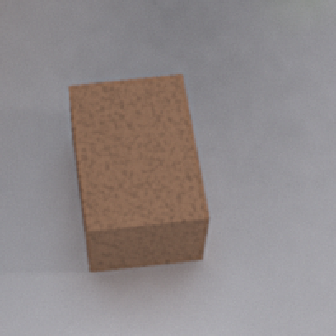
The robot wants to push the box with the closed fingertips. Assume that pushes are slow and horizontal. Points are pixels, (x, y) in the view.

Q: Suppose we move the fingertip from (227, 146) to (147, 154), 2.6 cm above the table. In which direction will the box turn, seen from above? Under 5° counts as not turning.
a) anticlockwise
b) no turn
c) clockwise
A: a
